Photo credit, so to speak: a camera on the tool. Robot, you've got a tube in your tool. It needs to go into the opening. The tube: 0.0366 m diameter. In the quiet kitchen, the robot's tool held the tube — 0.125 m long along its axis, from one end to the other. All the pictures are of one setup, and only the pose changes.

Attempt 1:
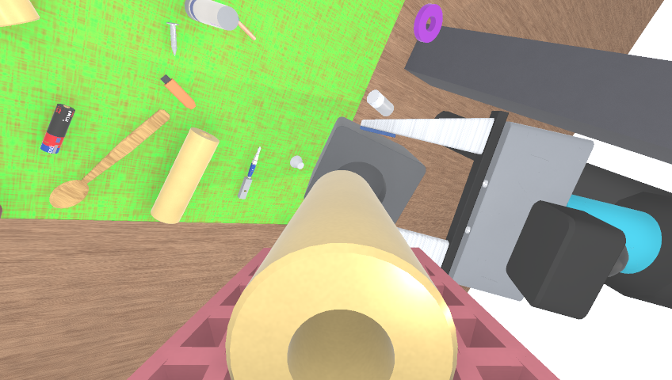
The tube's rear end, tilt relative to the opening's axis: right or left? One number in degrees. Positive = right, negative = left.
+1
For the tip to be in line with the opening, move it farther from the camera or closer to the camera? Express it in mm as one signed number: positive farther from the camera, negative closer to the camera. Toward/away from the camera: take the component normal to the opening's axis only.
+2.5
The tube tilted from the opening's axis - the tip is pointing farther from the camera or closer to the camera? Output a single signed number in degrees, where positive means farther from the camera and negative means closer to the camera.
+10

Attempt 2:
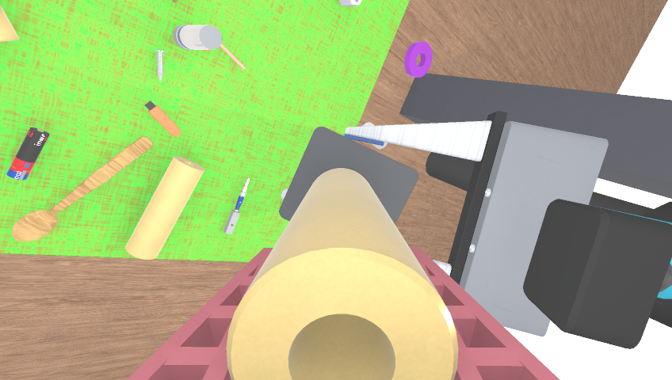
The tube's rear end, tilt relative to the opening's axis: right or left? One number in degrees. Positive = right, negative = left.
0
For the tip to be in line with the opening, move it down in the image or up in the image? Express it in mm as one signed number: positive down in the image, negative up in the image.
0.0
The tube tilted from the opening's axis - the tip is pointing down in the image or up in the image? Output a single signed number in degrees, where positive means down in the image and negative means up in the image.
0

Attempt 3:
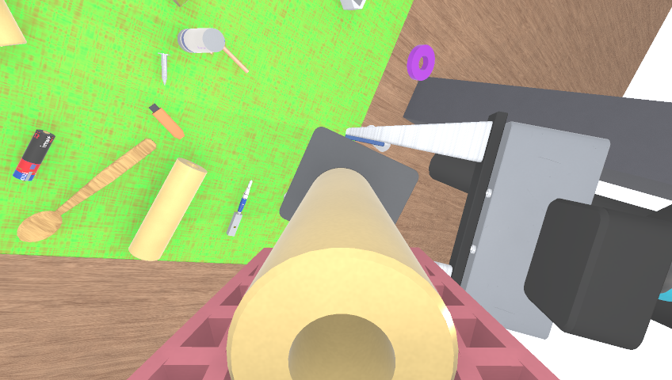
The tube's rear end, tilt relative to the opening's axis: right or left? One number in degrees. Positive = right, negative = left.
+1
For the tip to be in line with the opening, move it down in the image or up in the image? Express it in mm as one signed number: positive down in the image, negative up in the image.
+0.1
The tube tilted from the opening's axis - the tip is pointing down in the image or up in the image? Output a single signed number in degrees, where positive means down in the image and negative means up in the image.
-1

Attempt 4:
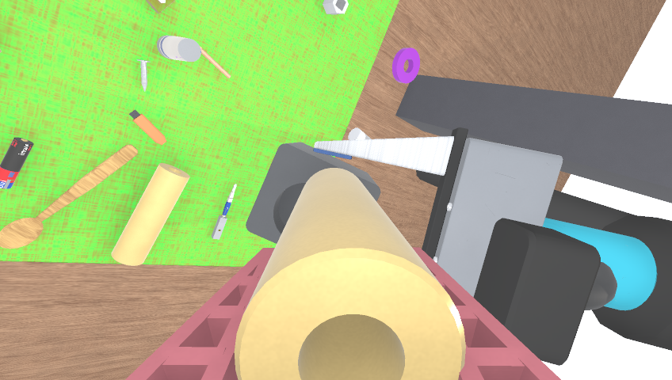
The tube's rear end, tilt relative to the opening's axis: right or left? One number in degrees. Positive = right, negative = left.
+2
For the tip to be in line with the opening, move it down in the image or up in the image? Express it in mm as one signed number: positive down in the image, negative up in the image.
+9.3
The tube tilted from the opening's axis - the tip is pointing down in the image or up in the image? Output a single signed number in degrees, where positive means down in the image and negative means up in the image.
0
